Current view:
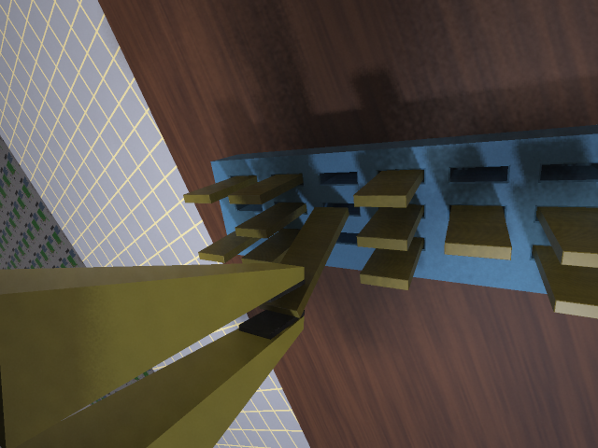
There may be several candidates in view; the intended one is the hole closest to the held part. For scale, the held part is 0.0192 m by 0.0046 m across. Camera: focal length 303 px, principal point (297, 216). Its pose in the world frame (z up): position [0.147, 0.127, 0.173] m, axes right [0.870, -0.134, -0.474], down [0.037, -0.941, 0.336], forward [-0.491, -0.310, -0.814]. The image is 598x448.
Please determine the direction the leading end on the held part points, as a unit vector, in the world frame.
[0.00, 0.32, -0.95]
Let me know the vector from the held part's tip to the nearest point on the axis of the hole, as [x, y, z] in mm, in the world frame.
[4.4, 0.2, 0.0]
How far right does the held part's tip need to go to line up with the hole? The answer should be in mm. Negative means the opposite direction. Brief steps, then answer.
Leading end at (331, 210), hole at (340, 209)
Gap along the axis ≈ 1.9 mm
Pushed straight in, it lands at (333, 209)
Its miss has a component of 7.5 px left
Scale that way ≈ 1.75 px/mm
Offset = 7.5 / 1.75 = 4.3 mm
=> 4.3
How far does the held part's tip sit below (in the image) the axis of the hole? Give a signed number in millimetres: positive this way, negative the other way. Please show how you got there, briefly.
Leading end at (331, 210), hole at (340, 209)
Gap along the axis ≈ 1.9 mm
Pushed straight in, it lands at (333, 209)
Its miss has a component of 1.5 px down in the image
Scale that way ≈ 1.72 px/mm
Offset = 1.5 / 1.72 = 0.9 mm
=> 0.9
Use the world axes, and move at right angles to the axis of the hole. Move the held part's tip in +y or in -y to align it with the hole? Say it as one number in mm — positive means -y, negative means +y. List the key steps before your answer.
Move right ≈ 4.3 mm, along [0.99, -0.15, 0.00]
Move down in the image ≈ -0.9 mm, along [-0.15, -0.99, 0.00]
y: 4.3 × -0.15 + -0.9 × -0.99 = 0.2 mm
=> -0.2
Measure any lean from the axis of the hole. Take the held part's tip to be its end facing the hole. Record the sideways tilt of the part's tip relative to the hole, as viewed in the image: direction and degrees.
Left, 3°
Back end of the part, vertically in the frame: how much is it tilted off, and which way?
19°, down
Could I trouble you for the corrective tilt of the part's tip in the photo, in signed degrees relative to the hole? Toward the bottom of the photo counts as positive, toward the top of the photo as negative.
+19°
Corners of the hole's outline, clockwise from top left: (322, 203), (358, 204), (359, 215), (323, 214)
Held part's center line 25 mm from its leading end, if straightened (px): (311, 227)
